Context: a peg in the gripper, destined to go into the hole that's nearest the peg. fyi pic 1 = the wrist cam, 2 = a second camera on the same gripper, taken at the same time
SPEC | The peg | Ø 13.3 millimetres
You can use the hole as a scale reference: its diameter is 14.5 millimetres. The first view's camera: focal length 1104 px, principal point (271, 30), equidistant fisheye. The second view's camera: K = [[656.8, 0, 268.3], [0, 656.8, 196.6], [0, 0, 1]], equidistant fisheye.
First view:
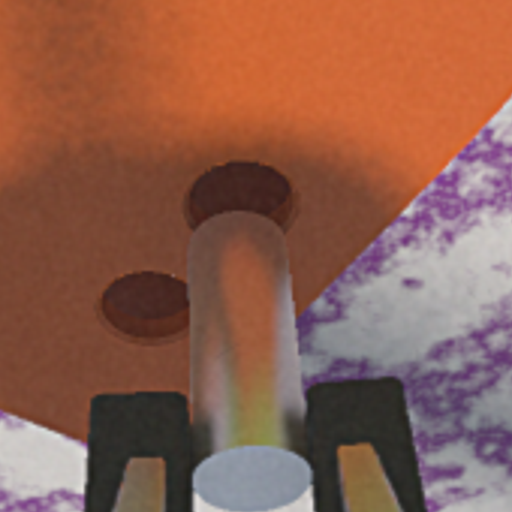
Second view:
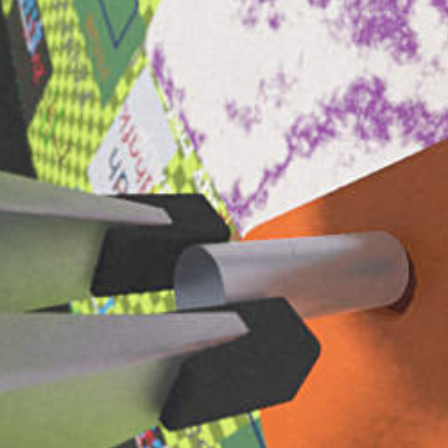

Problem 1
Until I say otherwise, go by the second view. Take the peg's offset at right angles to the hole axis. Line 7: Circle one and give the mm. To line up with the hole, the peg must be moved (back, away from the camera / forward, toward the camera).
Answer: Back, away from the camera, 3.4 mm
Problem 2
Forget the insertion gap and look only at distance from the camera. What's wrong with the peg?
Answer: Too close to the camera.
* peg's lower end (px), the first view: (237, 247)
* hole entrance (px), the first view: (241, 206)
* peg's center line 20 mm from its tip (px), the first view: (244, 358)
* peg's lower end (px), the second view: (379, 268)
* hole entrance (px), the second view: (382, 278)
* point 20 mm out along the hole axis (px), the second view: (303, 291)
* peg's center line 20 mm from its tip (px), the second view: (296, 279)
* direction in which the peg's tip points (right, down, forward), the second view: [0.77, -0.02, 0.63]
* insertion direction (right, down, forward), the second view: [0.77, -0.02, 0.63]
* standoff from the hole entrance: 4.1 mm
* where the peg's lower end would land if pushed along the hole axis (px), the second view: (394, 266)
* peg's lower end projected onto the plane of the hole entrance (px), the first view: (236, 227)
